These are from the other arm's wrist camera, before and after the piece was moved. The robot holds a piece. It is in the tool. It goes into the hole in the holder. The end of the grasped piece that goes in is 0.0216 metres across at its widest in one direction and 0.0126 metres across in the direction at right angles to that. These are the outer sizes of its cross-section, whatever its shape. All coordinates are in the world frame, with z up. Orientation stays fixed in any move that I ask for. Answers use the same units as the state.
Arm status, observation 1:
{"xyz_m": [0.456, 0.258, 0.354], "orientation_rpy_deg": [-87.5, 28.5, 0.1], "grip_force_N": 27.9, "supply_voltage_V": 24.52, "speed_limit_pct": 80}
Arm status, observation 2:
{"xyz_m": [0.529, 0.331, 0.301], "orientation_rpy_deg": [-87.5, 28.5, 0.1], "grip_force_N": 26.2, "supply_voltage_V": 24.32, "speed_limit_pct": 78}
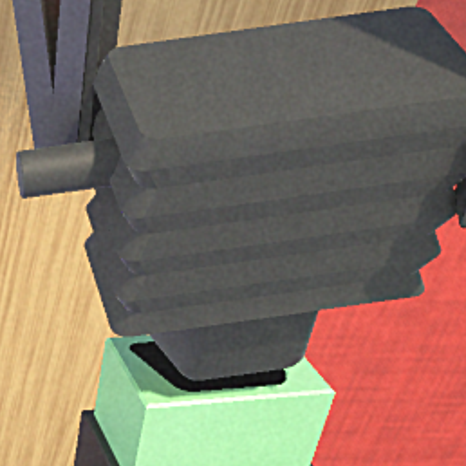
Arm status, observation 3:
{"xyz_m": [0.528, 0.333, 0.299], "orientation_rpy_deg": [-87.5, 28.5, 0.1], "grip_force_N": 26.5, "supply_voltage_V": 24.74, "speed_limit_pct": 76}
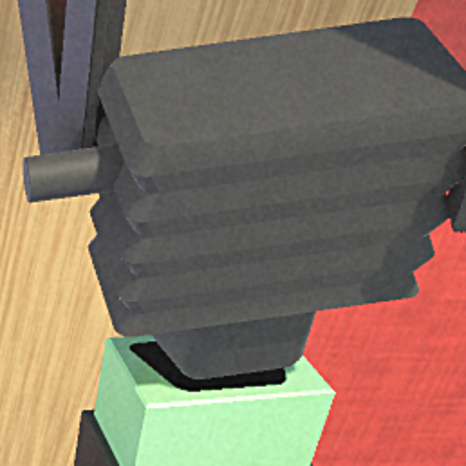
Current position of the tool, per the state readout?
[0.528, 0.333, 0.299]
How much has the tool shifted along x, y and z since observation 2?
[-0.001, 0.002, -0.002]
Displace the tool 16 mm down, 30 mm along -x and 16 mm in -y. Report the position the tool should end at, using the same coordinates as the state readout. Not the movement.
[0.498, 0.317, 0.283]
